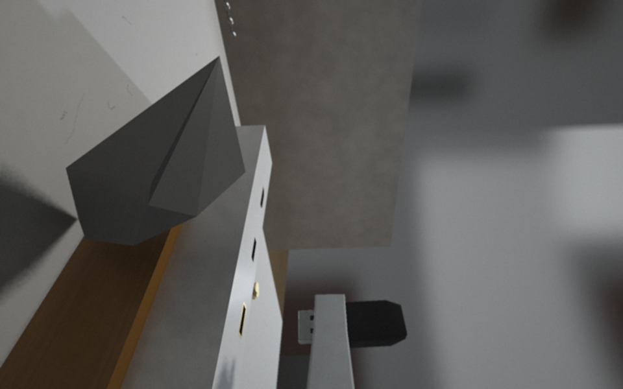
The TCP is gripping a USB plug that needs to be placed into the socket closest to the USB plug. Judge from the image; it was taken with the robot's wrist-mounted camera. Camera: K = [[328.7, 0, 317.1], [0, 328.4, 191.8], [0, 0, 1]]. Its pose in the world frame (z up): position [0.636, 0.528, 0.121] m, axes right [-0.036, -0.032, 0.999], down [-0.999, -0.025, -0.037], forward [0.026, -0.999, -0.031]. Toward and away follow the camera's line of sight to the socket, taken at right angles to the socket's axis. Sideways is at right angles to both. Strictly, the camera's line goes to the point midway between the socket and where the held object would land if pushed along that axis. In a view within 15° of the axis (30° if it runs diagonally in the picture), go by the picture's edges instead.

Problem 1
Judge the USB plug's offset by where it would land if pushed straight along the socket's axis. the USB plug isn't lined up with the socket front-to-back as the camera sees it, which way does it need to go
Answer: back, away from the camera
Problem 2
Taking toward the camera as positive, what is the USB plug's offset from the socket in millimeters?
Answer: 5.6 mm
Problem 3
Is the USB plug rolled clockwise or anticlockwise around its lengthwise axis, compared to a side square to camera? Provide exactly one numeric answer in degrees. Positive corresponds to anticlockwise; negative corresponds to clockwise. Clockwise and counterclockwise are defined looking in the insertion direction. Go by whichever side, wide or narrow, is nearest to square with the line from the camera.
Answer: -21.5
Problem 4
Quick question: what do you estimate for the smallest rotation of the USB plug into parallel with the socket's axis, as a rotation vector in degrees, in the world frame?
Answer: [-2, -1, 0]
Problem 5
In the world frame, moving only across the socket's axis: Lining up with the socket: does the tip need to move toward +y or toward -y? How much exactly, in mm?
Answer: -y, 6.4 mm
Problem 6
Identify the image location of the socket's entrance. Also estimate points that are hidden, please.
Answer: [242, 319]
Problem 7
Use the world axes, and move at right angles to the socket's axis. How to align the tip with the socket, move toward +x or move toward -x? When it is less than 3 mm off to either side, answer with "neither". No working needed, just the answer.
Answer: neither
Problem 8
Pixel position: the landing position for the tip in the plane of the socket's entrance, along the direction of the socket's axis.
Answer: [238, 328]
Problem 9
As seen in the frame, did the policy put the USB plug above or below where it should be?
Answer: Below
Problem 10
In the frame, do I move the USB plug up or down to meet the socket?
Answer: up
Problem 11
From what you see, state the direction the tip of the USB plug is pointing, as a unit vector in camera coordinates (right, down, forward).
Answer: [-1.00, 0.05, 0.00]
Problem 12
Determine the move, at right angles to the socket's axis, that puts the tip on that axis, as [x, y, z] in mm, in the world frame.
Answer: [1.2, -6.4, 0.0]
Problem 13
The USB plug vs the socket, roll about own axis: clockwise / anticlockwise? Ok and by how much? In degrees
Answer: Anticlockwise, 1.8°
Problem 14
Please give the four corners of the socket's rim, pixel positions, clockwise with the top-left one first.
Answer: [243, 303], [245, 308], [241, 336], [238, 331]
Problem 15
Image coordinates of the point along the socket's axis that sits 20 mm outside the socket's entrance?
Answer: [288, 318]
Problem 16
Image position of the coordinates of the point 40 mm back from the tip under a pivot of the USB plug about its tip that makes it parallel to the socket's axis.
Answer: [397, 324]
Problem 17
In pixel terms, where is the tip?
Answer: [298, 327]
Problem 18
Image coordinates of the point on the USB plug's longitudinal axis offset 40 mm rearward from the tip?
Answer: [396, 321]
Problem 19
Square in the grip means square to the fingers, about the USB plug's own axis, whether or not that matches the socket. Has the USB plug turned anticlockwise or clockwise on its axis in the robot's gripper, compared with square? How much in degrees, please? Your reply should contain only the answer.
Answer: Anticlockwise, 20.6°
